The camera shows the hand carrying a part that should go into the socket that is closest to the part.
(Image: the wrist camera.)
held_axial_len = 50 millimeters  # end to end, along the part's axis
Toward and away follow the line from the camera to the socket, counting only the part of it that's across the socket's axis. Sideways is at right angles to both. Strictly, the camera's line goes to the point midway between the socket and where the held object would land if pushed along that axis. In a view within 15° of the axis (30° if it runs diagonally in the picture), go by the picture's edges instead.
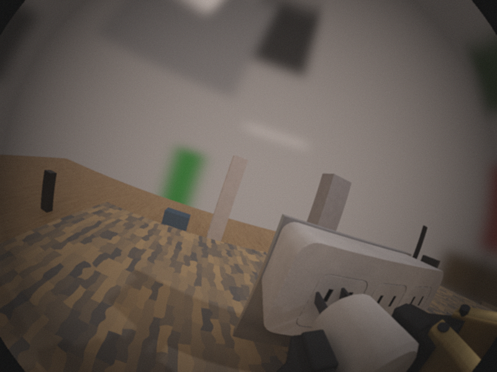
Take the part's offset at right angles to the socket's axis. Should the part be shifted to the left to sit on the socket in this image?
No

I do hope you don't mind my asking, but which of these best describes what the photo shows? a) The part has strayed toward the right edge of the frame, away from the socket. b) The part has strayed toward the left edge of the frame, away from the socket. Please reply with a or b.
b

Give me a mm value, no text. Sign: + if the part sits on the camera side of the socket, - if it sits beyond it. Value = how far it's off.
5.7

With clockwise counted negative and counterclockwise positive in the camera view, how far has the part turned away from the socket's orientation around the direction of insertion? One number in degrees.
+19.5°

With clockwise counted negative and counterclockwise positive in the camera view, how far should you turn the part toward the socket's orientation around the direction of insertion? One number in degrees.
-19.5°

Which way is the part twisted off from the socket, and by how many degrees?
Counterclockwise, 19.5°
